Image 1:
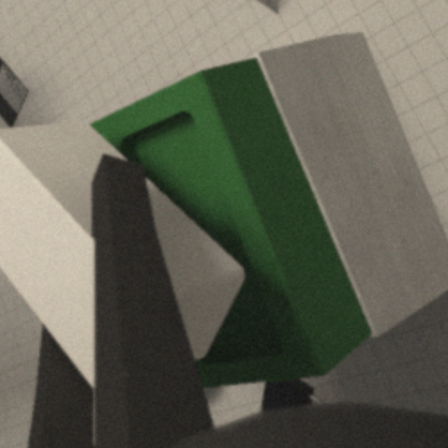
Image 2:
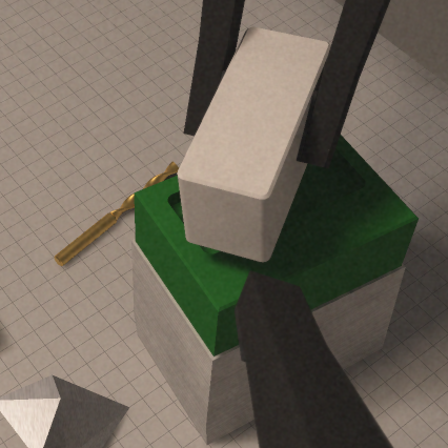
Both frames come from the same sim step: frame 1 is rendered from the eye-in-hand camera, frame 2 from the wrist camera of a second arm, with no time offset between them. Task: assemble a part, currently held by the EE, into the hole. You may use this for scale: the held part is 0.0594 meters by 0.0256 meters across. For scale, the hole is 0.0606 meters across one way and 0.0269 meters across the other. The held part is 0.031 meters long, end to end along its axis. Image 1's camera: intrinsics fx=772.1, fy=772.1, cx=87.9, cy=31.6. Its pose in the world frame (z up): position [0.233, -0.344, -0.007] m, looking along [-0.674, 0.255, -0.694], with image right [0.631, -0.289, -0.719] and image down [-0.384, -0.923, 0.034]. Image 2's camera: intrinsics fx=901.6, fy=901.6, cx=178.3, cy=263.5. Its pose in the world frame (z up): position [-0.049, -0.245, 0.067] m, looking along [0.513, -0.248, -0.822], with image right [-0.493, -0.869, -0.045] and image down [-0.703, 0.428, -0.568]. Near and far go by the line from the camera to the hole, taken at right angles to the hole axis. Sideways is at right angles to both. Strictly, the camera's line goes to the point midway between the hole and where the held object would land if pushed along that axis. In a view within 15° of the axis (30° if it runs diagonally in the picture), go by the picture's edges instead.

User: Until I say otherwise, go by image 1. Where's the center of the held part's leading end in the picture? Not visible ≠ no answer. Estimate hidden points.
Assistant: x=139, y=229
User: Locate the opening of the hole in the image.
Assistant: x=195, y=238
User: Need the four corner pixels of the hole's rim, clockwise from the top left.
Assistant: x=117, y=139, x=189, y=107, x=287, y=354, x=201, y=365
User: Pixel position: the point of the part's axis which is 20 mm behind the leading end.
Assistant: x=77, y=244
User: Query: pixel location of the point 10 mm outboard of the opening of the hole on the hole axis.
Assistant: x=170, y=250
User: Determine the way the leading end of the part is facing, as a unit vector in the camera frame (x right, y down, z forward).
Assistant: [0.74, 0.01, 0.68]
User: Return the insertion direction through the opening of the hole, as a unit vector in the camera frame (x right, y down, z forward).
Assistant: [0.69, -0.11, 0.71]
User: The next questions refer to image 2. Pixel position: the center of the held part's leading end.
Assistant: x=258, y=175
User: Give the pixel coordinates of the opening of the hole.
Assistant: x=267, y=191
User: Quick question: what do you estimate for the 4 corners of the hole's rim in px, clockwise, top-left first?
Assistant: x=164, y=197, x=321, y=132, x=369, y=185, x=207, y=256
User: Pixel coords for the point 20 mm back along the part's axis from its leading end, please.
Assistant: x=257, y=131
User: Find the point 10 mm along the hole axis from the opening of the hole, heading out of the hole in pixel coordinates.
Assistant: x=271, y=169
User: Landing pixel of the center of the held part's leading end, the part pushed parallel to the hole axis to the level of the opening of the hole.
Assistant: x=254, y=206
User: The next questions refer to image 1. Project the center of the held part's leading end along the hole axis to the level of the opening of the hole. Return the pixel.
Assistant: x=175, y=213
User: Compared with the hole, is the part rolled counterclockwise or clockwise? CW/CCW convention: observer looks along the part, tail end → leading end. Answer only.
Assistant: counterclockwise
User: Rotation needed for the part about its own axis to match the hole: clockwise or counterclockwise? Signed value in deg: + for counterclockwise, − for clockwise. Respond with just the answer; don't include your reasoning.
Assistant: -39
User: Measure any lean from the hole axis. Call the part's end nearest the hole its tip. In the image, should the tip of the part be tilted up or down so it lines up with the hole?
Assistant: up
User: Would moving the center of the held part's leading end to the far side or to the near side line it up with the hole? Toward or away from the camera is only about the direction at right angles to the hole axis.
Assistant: near side
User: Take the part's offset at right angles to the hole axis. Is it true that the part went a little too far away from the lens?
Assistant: Yes
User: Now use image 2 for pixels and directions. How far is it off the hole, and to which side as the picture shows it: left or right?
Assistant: 3.6 mm to the left
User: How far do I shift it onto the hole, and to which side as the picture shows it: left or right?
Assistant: 3.6 mm to the right
